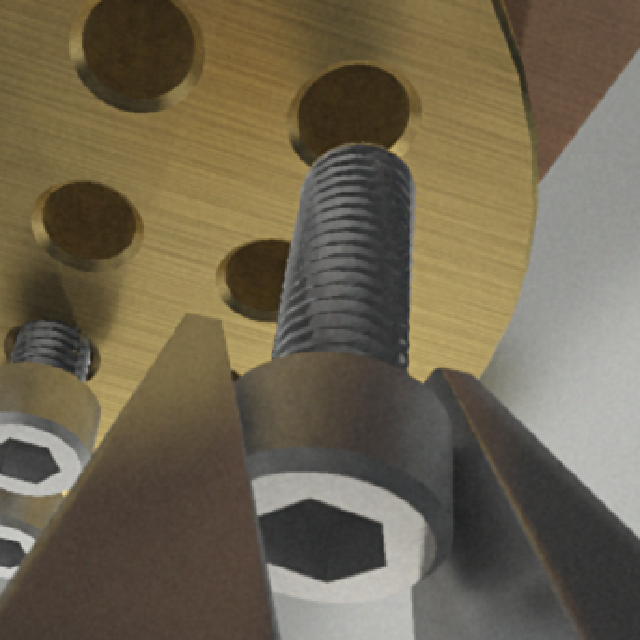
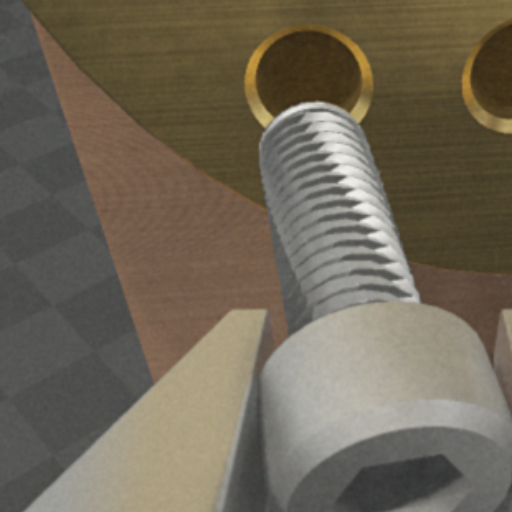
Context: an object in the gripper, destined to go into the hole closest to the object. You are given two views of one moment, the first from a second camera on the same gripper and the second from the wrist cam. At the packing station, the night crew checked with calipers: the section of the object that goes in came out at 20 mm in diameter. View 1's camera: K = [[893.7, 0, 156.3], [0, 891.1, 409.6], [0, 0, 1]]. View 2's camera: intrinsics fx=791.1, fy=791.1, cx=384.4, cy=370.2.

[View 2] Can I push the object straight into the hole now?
Not yet. Swing the object's back end 6 degrees left, pivoting on its tip. Then push it straight in.
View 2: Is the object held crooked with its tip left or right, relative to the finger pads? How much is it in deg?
11 degrees left
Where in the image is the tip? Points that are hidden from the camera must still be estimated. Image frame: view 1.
[358, 189]
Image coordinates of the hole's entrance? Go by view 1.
[353, 122]
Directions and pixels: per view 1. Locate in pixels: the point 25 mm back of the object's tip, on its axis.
[348, 278]
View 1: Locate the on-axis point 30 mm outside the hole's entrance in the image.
[358, 217]
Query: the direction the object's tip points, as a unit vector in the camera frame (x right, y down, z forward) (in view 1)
[0.21, -0.73, 0.65]
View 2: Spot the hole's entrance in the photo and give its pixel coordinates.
[309, 88]
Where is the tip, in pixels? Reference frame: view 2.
[312, 149]
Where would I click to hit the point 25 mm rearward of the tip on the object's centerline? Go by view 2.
[334, 234]
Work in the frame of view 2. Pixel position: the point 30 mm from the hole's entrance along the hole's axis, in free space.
[315, 175]
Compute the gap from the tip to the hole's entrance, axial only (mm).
22.0
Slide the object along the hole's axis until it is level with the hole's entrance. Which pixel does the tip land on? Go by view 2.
[308, 88]
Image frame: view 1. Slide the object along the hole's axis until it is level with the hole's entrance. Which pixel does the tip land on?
[354, 122]
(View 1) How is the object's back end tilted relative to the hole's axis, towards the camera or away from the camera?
Towards
